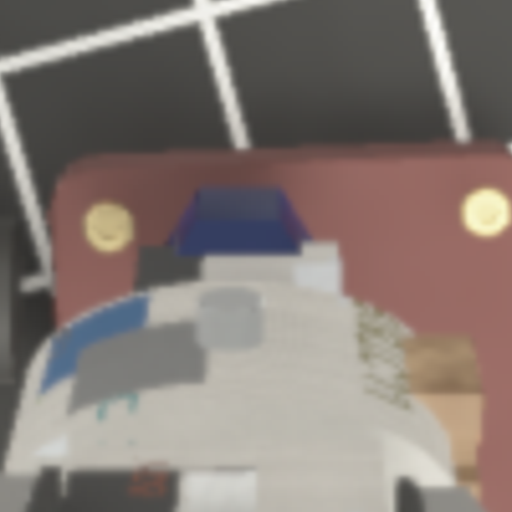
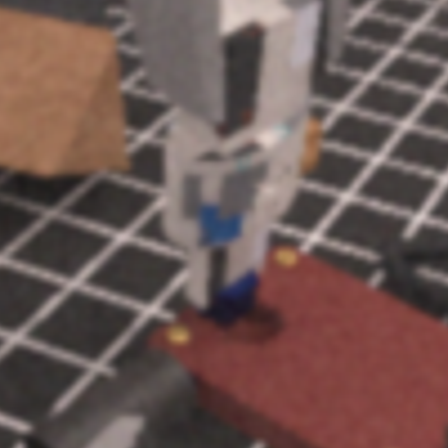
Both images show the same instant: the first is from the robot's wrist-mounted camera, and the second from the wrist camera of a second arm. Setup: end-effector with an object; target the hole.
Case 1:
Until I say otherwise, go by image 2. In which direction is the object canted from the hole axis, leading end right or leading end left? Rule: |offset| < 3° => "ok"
Left
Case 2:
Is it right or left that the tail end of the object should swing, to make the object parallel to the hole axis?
Left
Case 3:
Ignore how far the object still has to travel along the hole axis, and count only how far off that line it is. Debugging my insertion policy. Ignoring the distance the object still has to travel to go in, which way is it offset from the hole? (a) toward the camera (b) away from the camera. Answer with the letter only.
b
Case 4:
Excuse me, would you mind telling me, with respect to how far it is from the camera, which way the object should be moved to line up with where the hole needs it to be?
Nearer the camera
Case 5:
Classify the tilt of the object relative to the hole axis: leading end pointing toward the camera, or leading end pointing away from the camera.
Away
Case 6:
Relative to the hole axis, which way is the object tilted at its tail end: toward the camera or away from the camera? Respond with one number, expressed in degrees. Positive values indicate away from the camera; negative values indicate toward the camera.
-9.2
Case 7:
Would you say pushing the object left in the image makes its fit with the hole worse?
Yes
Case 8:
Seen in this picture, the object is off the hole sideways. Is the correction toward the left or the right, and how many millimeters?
Toward the right, 5.7 mm
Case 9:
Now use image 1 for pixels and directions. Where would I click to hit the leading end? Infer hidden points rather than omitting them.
[240, 247]
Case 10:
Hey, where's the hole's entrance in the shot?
[260, 304]
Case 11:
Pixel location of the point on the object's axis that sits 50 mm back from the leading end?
[229, 498]
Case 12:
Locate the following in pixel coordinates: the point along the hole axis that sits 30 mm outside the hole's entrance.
[272, 381]
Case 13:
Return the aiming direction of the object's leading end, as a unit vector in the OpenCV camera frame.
[-0.08, -0.34, 0.94]
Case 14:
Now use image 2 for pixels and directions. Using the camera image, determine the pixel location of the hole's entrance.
[250, 321]
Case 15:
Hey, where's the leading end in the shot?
[222, 301]
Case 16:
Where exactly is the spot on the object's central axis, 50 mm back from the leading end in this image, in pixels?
[240, 127]
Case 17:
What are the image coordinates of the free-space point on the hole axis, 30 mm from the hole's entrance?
[246, 210]
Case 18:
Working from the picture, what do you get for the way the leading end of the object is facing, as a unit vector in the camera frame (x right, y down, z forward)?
[-0.20, 0.66, 0.72]
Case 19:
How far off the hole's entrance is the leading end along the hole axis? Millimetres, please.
3.4 mm
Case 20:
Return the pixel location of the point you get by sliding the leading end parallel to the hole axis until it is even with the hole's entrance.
[223, 313]
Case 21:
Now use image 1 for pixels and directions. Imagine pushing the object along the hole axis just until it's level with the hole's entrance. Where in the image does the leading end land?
[239, 240]
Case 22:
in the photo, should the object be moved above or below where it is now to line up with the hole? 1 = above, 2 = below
2
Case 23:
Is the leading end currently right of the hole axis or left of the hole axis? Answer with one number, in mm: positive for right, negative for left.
-1.8
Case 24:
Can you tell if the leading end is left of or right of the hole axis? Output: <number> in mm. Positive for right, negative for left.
-1.8
